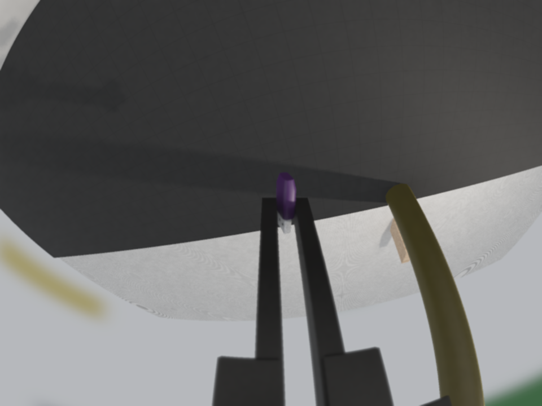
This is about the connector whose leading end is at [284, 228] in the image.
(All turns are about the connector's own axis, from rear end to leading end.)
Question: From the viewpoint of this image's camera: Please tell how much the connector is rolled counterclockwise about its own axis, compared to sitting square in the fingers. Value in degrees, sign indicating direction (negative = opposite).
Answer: 18
